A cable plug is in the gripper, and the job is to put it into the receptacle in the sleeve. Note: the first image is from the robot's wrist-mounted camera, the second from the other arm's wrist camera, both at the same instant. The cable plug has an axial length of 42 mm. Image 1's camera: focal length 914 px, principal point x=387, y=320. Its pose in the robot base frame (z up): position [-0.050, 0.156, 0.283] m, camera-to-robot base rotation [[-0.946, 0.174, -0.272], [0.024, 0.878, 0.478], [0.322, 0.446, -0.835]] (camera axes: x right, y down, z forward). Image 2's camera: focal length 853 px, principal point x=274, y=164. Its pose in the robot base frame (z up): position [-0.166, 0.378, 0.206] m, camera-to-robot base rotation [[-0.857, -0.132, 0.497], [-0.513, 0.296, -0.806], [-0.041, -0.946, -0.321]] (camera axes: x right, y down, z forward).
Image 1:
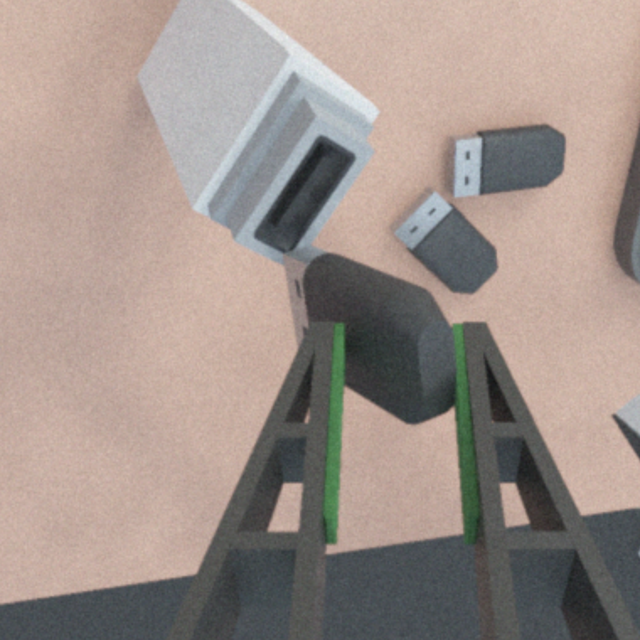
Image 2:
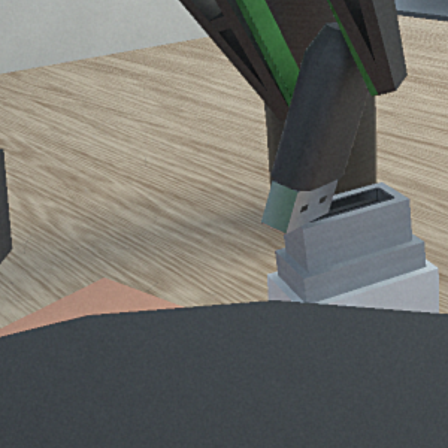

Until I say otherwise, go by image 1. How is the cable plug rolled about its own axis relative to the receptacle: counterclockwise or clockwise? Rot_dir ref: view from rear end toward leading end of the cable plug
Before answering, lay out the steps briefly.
Across its leading end, its midline runs from x=296, y=249 to x=312, y=351
Matched to the receptacle, that would run from x=327, y=251 to x=281, y=350
So it's rolled about 38° counterclockwise
So: counterclockwise

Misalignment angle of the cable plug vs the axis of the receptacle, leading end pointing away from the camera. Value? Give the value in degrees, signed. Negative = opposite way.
+6

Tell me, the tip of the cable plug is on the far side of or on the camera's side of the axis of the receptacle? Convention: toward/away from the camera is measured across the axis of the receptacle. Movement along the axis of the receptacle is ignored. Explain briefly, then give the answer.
Image 1: leading end at x=304, y=301, receptacle at x=304, y=196
Image 2: leading end at x=295, y=218, receptacle at x=344, y=204
Let g be the gap along the axis, d the offset away from image 1's camera, and s the offset to the right in image 1
s ≈ -7.7 mm
In image 1 it looks 17.0 mm out along the axis: 0.44 g + 0.89 d + 0.05 s = 17.0
In image 2 it looks -1.9 mm out along the axis: 0.92 g - 0.39 d - 0.07 s = -1.9
Solving: g = 4.7 mm, d = 17.2 mm
So: far side

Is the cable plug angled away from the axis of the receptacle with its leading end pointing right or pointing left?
left

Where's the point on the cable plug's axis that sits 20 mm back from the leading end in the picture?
x=361, y=329

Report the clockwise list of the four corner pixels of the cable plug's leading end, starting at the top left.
x=281, y=253, x=311, y=245, x=325, y=346, x=298, y=355

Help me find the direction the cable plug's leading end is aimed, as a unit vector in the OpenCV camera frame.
[-0.54, -0.25, 0.80]

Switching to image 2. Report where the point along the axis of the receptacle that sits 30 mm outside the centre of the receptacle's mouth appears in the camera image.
x=332, y=78

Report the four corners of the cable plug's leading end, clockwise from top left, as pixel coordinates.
x=260, y=223, x=304, y=202, x=327, y=213, x=285, y=235

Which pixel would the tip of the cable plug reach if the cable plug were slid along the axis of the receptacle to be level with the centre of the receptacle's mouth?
x=298, y=237

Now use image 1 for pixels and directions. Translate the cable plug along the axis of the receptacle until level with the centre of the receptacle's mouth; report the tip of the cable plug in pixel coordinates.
x=299, y=288
